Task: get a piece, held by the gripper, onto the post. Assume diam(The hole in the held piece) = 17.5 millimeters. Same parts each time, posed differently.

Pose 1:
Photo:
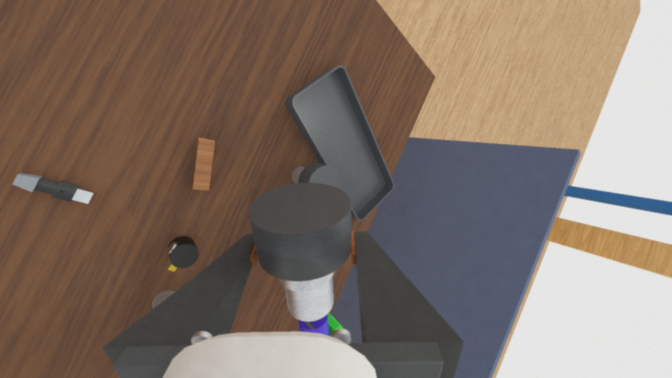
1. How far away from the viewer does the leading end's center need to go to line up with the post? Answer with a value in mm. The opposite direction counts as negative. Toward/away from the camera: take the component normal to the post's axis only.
2.7

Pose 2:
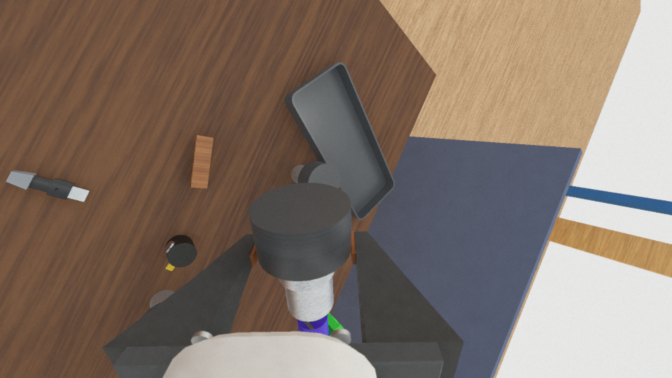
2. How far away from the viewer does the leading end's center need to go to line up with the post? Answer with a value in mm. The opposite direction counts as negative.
0.0
